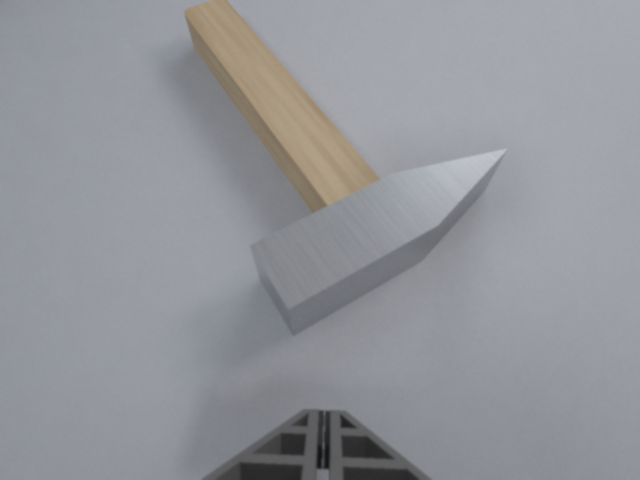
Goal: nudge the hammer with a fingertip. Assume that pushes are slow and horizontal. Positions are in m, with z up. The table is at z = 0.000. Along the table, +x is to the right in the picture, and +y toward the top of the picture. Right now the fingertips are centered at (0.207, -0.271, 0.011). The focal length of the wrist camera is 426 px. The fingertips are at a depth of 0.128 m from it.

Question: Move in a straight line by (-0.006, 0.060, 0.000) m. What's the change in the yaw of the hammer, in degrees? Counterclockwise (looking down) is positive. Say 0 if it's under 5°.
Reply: -27

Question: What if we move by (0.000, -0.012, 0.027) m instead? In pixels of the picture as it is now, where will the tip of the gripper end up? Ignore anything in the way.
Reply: (324, 460)
